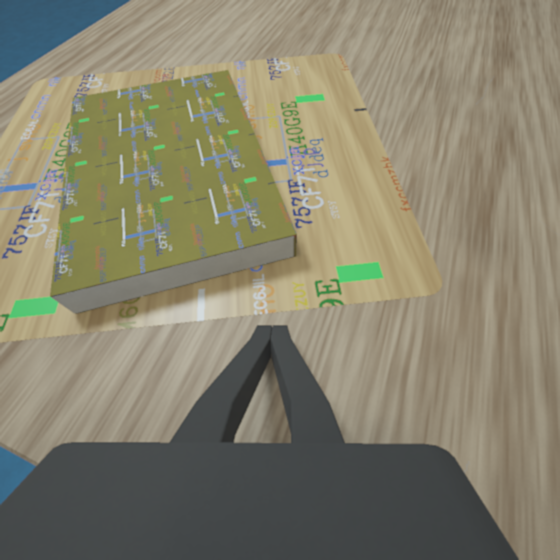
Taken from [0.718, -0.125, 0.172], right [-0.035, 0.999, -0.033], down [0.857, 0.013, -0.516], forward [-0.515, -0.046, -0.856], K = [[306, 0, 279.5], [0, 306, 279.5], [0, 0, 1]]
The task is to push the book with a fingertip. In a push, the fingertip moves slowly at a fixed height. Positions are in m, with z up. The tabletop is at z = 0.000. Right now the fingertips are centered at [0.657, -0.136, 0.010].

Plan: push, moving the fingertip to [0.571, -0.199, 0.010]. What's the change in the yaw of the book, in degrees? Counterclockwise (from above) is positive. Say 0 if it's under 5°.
0
